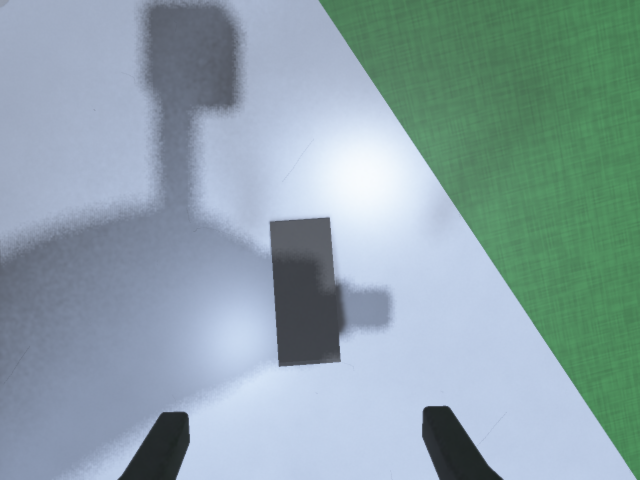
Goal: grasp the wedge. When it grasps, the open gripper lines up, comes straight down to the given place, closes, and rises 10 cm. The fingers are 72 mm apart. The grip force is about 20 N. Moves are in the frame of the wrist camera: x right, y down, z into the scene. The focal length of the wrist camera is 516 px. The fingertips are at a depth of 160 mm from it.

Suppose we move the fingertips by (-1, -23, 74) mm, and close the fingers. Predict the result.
The fingers miss it, and close on air.

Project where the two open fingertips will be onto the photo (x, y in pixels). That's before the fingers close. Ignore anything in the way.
(228, 317) and (387, 314)

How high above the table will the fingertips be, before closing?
24 mm

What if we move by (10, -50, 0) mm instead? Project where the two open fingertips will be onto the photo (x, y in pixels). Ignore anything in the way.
(220, 266) and (453, 263)

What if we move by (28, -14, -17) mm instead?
(276, 400) and (535, 395)
